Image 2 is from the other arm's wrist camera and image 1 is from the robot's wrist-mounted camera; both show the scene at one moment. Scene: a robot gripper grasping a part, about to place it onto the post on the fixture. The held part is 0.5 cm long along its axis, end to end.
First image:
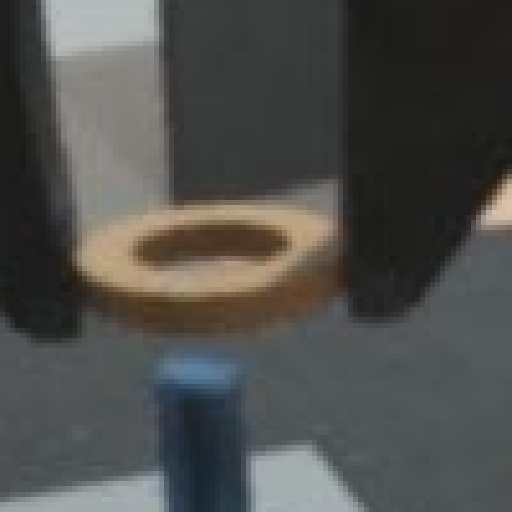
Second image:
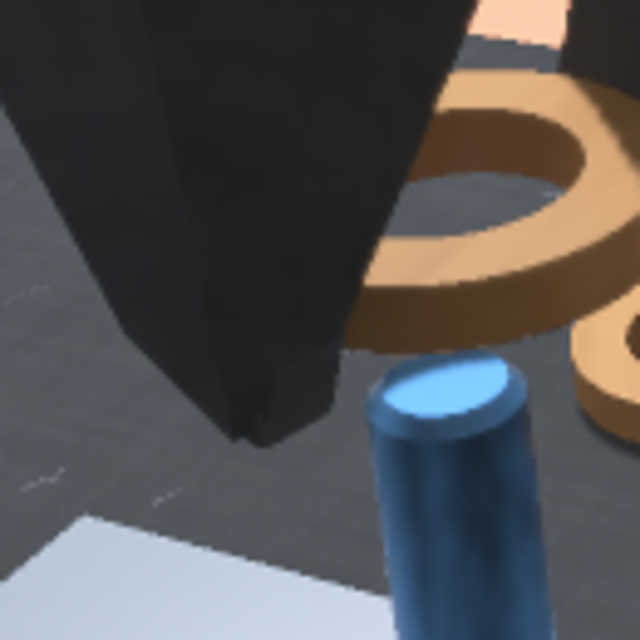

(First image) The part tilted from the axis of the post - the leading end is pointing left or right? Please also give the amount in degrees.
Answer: 0 degrees
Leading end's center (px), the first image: [212, 287]
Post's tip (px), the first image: [198, 366]
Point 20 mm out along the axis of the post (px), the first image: [185, 197]
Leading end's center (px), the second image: [454, 238]
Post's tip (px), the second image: [444, 380]
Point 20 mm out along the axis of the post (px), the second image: [410, 103]
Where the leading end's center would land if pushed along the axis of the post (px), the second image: [469, 365]
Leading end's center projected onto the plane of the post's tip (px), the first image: [217, 364]
